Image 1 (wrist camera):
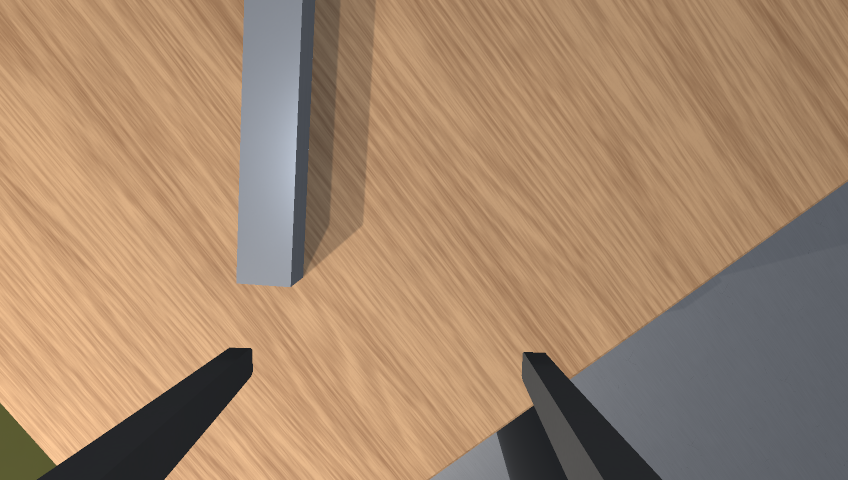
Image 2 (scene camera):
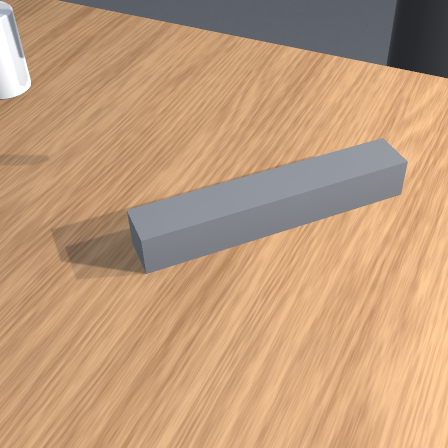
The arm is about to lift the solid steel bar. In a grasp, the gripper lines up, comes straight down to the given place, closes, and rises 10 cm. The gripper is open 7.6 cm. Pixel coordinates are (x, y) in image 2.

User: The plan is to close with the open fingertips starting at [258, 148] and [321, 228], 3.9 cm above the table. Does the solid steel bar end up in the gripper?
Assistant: No.
